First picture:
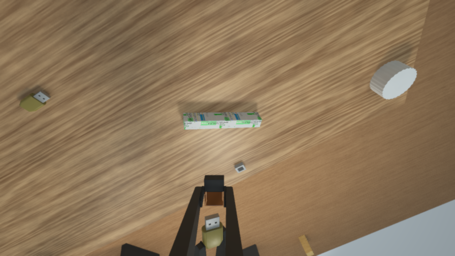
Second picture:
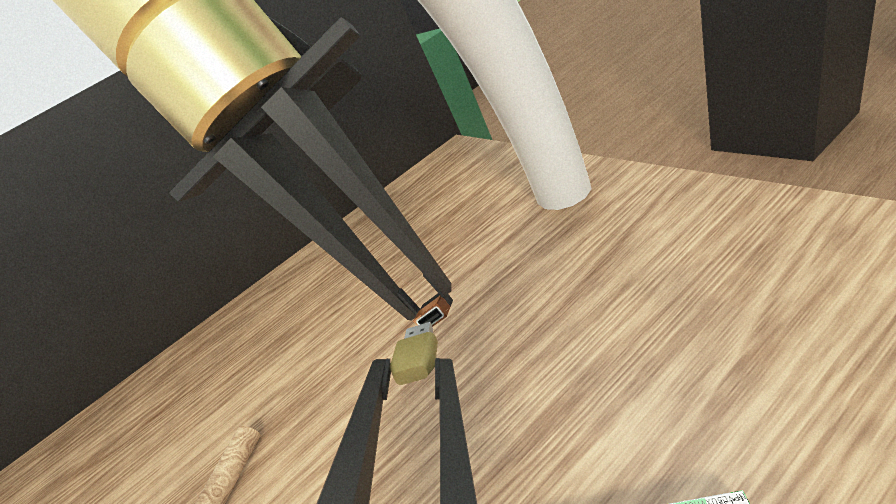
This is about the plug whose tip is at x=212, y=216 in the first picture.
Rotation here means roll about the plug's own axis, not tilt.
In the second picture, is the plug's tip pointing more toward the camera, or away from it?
Away

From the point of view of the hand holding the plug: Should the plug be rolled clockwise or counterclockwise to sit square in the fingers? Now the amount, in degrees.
20° clockwise

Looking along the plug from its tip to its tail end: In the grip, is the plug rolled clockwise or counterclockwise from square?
Clockwise

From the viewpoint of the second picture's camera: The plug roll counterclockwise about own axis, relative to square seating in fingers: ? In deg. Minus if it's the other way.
20
